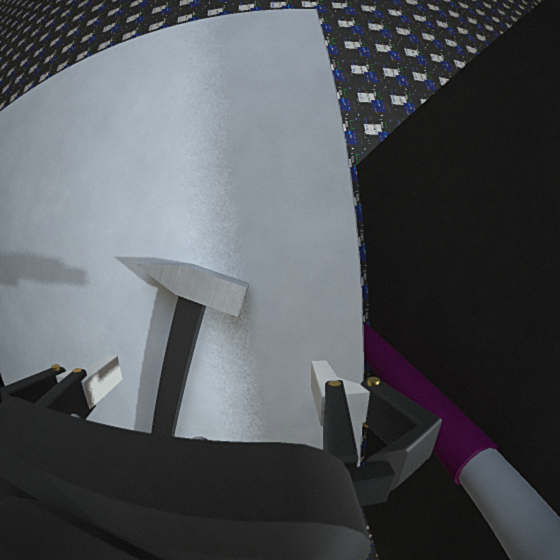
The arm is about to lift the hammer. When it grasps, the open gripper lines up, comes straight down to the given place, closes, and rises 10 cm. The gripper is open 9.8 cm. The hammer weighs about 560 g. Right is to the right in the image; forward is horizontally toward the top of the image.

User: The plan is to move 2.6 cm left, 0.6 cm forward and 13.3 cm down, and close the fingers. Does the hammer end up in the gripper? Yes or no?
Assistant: Yes

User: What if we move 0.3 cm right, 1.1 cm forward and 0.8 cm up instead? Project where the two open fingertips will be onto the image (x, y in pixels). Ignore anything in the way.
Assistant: [112, 354] and [320, 359]

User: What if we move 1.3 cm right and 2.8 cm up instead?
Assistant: [114, 397] and [353, 405]

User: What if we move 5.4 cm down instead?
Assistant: [158, 336] and [300, 336]

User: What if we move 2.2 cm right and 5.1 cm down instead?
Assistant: [186, 339] and [335, 337]

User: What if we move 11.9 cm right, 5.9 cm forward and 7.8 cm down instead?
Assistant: [327, 248] and [443, 250]

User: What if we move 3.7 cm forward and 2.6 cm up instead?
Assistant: [78, 310] and [323, 311]

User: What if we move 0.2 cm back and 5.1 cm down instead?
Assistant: [157, 340] and [301, 342]

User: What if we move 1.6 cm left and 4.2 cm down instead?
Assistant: [131, 340] and [276, 343]
